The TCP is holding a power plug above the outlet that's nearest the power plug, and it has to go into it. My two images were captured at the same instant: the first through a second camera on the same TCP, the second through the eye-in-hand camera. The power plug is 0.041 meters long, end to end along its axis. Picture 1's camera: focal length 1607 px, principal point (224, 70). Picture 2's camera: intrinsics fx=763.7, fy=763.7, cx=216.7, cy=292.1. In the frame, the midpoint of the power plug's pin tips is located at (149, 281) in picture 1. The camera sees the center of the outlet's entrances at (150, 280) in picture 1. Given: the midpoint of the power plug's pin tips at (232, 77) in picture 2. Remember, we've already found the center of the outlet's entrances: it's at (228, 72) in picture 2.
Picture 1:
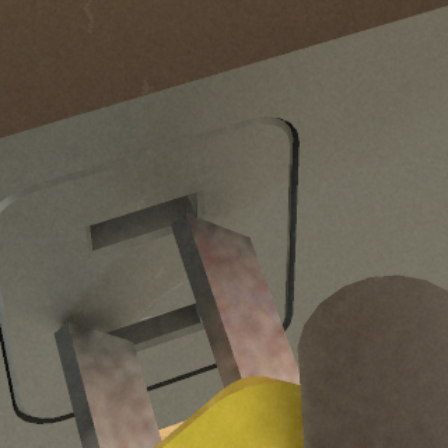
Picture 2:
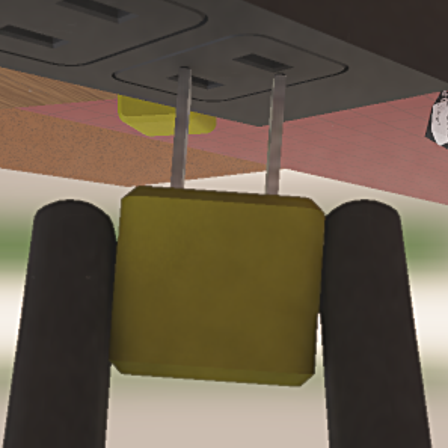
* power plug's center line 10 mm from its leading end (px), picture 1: (186, 400)
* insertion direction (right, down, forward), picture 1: [-0.37, -0.67, 0.64]
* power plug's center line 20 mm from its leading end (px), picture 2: (222, 222)
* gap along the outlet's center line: 0.8 mm
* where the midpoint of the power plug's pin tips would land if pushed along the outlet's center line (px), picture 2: (232, 71)
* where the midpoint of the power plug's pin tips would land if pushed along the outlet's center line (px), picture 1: (145, 272)
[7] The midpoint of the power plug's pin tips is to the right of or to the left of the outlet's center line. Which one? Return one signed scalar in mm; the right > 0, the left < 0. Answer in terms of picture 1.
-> -0.1
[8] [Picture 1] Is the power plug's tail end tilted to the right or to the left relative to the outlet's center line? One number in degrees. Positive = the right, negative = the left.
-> -5.8
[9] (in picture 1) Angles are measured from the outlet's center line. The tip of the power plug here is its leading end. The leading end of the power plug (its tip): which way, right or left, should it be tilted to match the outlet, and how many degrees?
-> Left, 5.8°
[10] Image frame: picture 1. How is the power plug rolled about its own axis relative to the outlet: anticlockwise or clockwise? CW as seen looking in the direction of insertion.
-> clockwise
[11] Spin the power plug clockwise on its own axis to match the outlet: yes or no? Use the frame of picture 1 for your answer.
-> no
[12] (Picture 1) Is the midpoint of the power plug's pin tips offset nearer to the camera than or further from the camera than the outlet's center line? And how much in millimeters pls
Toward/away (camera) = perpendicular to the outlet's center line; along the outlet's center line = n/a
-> nearer, 1.1 mm
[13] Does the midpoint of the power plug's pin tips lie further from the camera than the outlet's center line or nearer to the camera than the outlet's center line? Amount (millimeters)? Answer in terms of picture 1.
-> nearer, 1.1 mm
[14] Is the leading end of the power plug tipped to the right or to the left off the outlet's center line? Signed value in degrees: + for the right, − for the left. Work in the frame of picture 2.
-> 4.0
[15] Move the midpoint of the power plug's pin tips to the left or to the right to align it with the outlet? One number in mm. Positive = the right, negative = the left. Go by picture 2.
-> -0.6
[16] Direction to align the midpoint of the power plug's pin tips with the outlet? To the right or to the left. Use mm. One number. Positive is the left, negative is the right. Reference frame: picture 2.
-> 0.6
